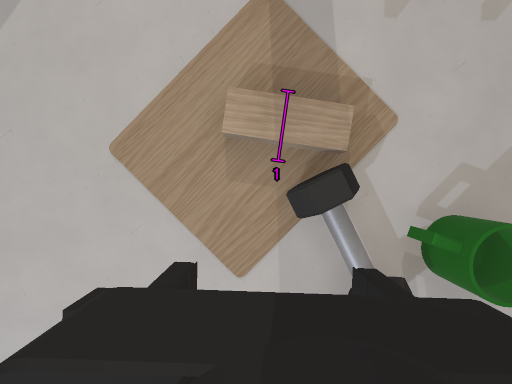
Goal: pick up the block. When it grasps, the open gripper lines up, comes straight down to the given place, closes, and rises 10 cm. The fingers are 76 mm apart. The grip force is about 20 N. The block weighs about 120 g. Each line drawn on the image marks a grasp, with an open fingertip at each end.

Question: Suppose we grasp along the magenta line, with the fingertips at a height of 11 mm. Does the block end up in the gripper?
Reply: Yes.
